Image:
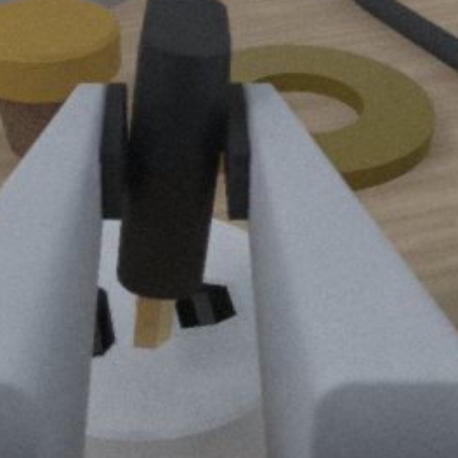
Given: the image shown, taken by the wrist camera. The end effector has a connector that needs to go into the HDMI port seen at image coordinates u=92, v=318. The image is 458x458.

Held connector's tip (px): (152, 311)
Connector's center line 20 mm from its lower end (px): (169, 175)
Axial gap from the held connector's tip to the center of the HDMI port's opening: 6 mm
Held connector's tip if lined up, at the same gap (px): (91, 281)
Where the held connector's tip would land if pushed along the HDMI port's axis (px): (153, 348)

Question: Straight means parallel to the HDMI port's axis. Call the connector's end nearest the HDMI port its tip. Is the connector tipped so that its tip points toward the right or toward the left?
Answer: Its tip points toward the left.

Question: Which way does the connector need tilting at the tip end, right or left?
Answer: Right

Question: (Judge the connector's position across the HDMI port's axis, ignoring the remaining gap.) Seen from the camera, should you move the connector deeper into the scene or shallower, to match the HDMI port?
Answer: Deeper

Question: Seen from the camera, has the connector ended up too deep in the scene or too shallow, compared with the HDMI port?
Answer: Too shallow

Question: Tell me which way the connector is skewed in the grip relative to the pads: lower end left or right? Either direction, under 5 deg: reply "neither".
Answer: Left

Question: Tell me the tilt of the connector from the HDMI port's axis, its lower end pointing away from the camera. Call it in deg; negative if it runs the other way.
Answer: -1

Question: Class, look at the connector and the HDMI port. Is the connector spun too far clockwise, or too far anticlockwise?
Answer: clockwise
